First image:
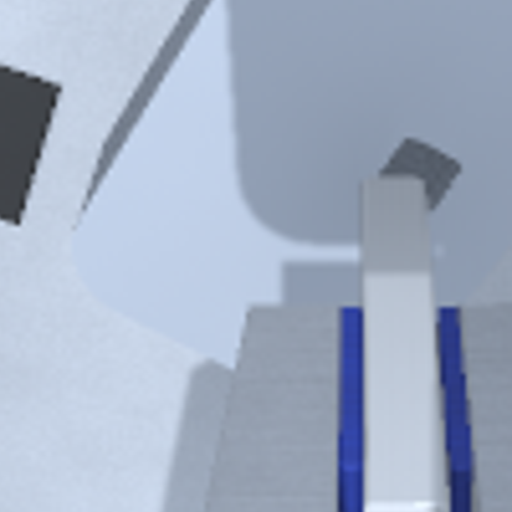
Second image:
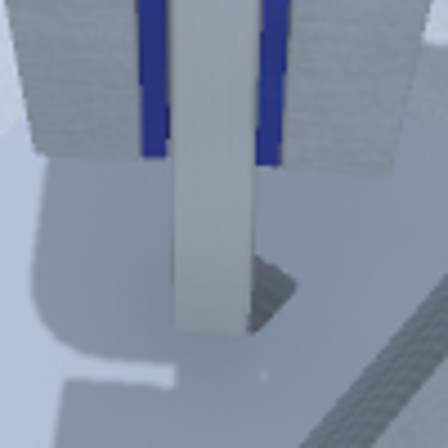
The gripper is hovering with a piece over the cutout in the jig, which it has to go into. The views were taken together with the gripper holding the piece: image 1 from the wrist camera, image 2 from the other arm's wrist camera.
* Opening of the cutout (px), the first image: [418, 176]
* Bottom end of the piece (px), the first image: [393, 203]
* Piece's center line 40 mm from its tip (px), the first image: [402, 436]
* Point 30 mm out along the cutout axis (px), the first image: [430, 335]
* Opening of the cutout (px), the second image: [245, 289]
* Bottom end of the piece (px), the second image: [212, 303]
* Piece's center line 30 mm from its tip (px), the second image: [216, 82]
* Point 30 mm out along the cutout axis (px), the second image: [255, 68]
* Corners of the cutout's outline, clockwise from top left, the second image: [237, 243], [301, 282], [253, 336], [189, 295]
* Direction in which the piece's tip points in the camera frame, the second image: [0.04, 0.44, 0.90]
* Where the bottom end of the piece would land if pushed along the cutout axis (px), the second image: [212, 311]
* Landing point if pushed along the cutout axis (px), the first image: [392, 197]
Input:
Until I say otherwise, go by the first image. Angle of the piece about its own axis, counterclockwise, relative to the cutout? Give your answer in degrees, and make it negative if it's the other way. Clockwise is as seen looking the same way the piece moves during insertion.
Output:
32
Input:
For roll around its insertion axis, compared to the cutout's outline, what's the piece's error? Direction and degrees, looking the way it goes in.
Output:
Counterclockwise 32°
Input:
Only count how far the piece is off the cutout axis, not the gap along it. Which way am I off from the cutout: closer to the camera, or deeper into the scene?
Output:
Deeper into the scene.
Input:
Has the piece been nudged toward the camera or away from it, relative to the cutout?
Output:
Away from it
